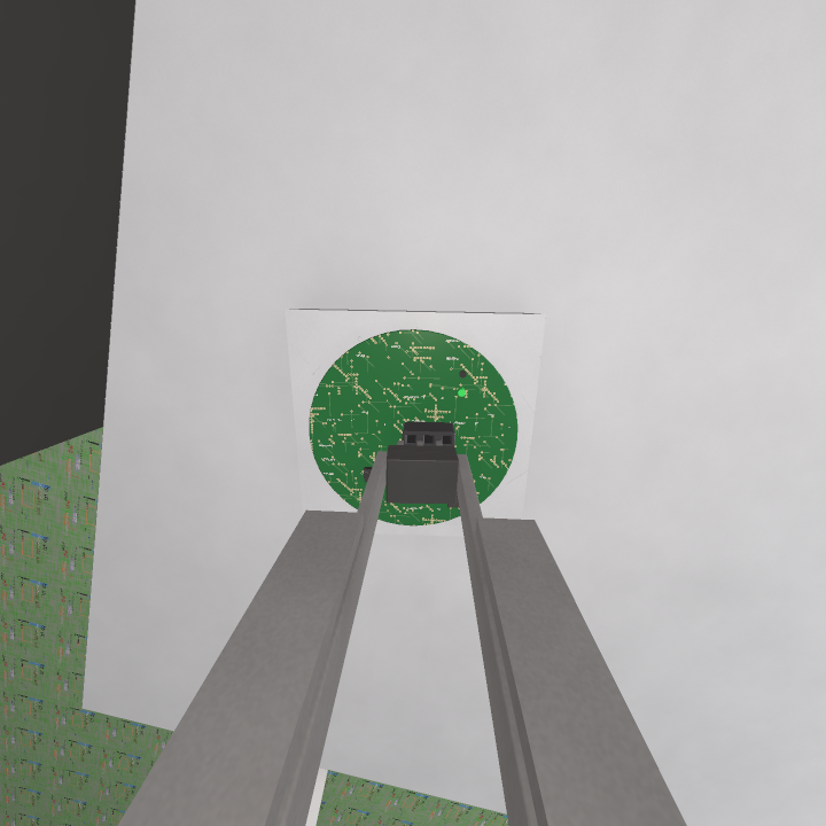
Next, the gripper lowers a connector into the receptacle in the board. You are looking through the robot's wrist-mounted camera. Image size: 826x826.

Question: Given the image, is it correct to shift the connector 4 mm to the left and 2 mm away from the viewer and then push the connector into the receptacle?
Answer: Not yet. That move goes the wrong way. Swing the connector's back end 3° to the left, pivoting on its leading end. Shift the connector 4 mm to the right and 2 mm away from the viewer. Then guide it straight in.
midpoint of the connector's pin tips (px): (419, 452)
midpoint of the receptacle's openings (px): (428, 448)
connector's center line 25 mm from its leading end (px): (421, 481)
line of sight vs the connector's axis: 24°
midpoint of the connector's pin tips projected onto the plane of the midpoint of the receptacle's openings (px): (420, 443)
